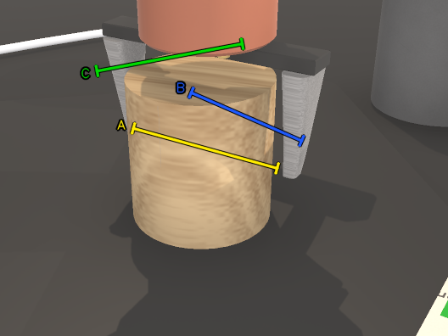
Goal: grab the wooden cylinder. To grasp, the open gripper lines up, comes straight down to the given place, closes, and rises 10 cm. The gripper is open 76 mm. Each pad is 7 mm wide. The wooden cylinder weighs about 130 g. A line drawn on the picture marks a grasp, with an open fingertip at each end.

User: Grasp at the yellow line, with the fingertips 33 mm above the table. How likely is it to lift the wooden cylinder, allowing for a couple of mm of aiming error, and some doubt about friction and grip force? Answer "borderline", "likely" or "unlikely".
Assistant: likely
